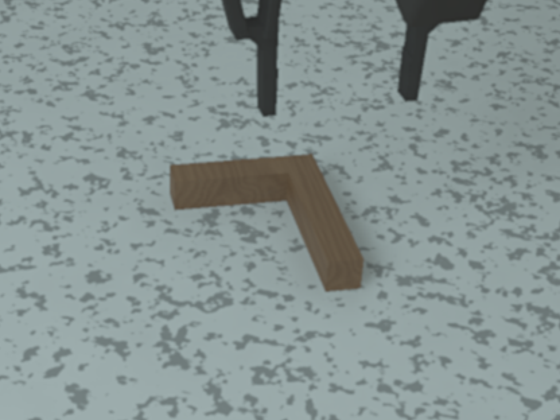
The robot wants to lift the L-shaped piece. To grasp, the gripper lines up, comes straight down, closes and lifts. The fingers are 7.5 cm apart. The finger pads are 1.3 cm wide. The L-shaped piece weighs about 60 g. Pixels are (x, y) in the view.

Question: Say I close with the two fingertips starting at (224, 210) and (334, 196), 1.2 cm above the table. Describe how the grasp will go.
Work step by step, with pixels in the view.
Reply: Way in: clear.
The fingers overlap it by 1.0 cm from their tips.
Width at the pads: 2.2 cm
Once gripped, the pads press on it head-on.
Weight: about 60 g
Center of mass: (283, 205), 1.8 cm horizontally from the middle of where it's gripped
The pads can hold that.
Answer: It's held firmly, and lifts cleanly.
